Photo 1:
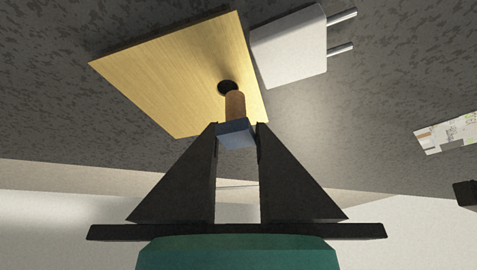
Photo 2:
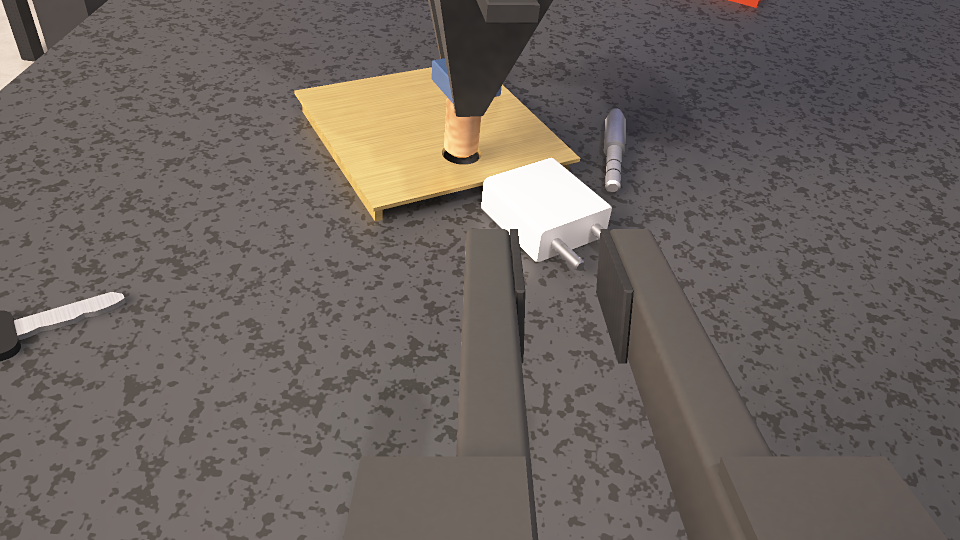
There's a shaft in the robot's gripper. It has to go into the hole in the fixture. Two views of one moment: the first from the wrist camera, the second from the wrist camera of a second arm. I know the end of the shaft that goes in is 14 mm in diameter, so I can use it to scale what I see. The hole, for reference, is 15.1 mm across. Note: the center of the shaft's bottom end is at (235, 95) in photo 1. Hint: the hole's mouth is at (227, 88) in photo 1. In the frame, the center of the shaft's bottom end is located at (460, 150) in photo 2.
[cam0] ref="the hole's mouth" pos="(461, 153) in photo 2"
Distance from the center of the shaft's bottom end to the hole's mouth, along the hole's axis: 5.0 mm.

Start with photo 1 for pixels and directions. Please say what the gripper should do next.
Swing the shaft's back end 2 degrees left, pivoting on its leading end. Move the shaft 6 mm left and 1 mm to the near side. Then guide it straight in.

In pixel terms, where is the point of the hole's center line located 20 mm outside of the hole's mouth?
(226, 110)

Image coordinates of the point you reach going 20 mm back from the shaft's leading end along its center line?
(236, 117)

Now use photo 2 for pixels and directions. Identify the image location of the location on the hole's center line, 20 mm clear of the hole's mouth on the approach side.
(464, 111)

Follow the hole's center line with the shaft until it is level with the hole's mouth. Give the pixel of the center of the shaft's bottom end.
(460, 160)

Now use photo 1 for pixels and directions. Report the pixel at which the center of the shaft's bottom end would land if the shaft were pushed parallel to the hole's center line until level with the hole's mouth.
(235, 90)
